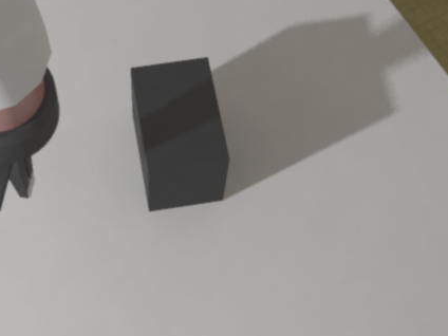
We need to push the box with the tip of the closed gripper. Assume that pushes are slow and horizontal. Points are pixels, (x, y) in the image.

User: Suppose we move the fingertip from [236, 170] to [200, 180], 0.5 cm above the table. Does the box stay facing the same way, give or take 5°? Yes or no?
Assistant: No

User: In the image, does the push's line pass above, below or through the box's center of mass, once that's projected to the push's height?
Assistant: Below it

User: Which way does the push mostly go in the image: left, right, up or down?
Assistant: left
